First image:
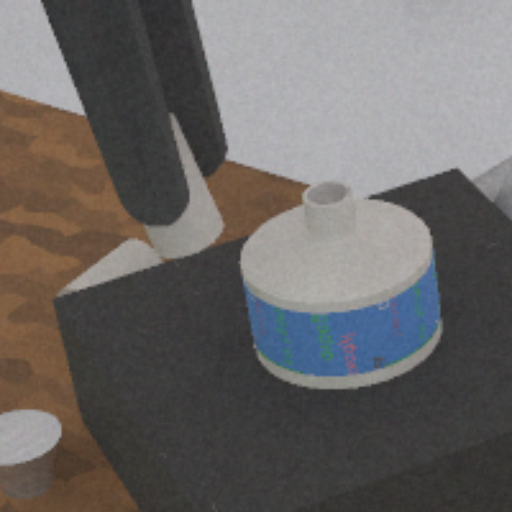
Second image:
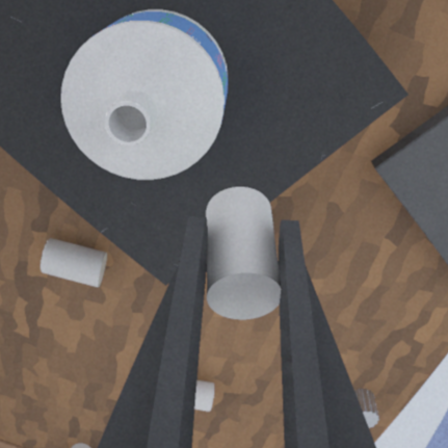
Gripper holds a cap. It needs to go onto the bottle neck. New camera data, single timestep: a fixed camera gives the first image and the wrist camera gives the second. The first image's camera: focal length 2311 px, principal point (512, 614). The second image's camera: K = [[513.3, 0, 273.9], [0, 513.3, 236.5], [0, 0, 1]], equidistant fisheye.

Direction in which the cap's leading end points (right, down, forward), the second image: [-0.09, -0.71, 0.70]
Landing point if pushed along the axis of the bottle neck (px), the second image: (239, 206)
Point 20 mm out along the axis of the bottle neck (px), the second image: (108, 154)
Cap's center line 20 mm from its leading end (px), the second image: (242, 264)
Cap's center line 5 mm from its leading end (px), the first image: (181, 220)
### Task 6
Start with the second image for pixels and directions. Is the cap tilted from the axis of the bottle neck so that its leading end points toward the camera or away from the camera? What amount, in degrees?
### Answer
Toward, 11 deg
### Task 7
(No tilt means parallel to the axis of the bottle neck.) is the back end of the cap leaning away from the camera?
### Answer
yes
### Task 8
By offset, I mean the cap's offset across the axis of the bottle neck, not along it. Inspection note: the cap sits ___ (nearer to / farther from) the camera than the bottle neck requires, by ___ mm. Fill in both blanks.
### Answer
Farther from, 15.0 mm
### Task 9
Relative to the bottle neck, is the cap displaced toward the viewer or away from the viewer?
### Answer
Away from the viewer
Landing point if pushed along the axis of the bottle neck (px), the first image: (191, 247)
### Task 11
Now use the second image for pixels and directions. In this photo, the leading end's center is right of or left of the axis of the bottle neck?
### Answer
Right
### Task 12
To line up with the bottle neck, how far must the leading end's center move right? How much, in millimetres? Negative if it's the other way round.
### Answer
-35.9
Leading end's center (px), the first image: (189, 237)
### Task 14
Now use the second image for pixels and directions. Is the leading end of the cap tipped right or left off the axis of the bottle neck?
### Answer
Left
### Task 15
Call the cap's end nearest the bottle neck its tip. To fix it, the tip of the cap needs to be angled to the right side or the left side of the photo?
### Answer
It needs to be angled to the right side.
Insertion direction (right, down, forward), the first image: [0.08, 0.76, 0.65]
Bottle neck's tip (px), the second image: (127, 124)
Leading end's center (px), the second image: (238, 211)
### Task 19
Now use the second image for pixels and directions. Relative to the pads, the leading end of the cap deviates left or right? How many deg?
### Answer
Left, 4 deg
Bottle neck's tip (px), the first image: (327, 193)
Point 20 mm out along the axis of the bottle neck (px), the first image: (317, 122)
